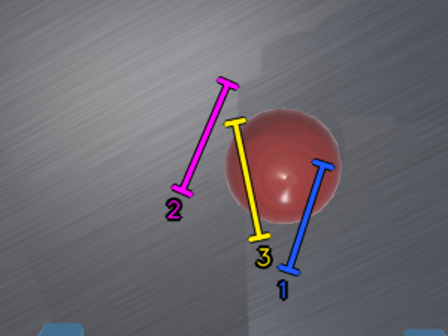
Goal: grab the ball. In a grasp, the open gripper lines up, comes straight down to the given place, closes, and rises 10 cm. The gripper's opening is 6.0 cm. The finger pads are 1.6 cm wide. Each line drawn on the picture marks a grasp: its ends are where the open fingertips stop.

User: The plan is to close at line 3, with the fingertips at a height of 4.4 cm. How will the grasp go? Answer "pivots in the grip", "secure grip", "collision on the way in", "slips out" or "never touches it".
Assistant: slips out
